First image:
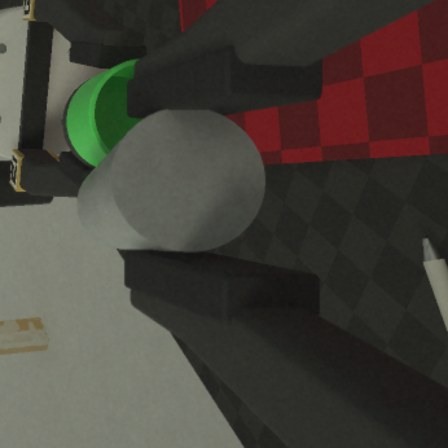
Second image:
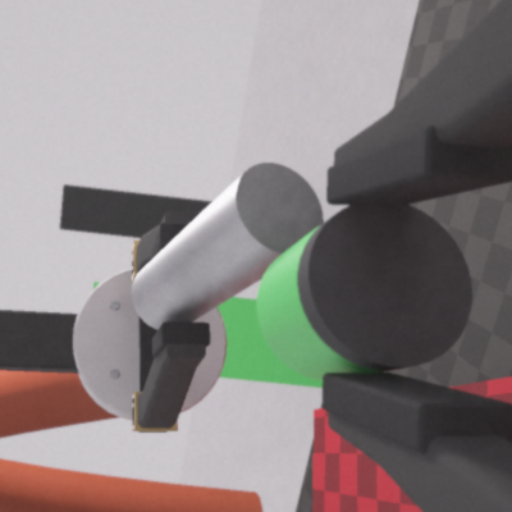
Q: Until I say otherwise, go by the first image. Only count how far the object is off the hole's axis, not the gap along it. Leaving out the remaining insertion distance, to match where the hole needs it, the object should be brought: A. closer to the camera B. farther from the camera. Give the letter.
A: B
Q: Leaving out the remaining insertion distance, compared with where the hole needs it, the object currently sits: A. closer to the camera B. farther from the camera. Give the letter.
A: A
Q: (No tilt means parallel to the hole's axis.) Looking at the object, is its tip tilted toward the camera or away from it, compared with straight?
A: away
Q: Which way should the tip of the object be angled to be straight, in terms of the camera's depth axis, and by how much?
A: Toward the camera, 11.6°
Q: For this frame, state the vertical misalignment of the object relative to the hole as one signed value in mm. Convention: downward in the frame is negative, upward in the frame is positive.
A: -24.2 mm
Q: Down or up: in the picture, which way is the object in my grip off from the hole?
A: down
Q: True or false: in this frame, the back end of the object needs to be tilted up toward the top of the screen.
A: False
